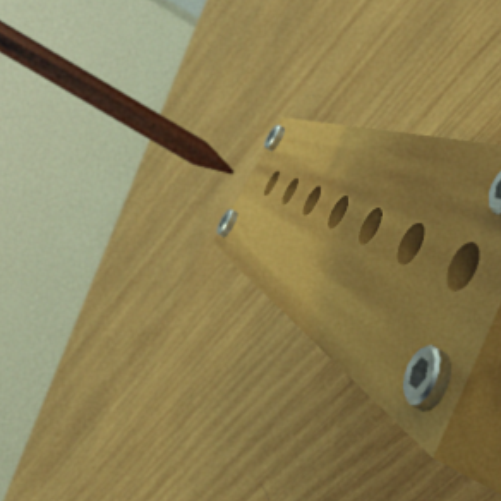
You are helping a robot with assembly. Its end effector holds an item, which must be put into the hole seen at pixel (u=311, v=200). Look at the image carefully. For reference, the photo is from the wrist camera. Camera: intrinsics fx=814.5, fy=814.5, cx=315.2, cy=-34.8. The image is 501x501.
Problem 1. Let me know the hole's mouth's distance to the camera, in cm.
14.8 cm
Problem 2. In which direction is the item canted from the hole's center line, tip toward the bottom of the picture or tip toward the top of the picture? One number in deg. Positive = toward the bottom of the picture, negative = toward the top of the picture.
0
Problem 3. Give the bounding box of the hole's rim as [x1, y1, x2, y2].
[302, 185, 321, 215]
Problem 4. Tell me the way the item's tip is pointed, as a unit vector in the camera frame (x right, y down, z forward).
[0.83, 0.54, 0.16]
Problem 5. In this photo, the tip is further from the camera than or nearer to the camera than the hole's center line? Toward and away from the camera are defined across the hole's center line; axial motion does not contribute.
Nearer
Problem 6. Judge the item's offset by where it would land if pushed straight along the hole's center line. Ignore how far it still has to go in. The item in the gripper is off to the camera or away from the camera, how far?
To the camera, 4.2 mm.
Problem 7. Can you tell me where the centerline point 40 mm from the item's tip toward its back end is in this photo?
(18, 47)
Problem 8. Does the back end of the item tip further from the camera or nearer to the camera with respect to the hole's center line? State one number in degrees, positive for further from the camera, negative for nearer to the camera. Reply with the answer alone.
2
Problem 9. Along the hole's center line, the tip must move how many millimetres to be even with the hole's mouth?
15.7 mm
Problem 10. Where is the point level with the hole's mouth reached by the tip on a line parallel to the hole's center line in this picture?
(311, 218)
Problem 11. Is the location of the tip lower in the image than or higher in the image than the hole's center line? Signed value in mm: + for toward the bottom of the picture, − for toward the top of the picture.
2.6
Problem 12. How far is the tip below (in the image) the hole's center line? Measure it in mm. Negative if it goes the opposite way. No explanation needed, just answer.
2.6
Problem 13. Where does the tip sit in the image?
(233, 172)
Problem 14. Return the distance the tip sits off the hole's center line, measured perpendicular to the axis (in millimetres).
4.9 mm
